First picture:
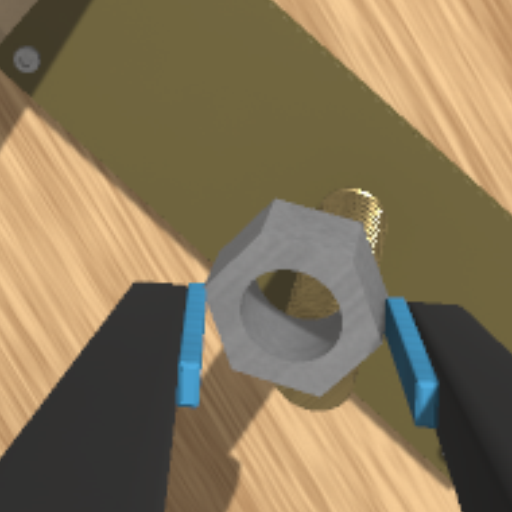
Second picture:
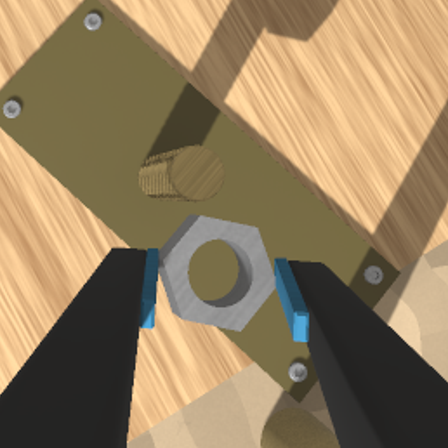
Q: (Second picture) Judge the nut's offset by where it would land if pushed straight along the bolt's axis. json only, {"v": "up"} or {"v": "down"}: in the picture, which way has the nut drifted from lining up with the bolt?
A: {"v": "down"}
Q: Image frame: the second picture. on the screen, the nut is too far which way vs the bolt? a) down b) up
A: a
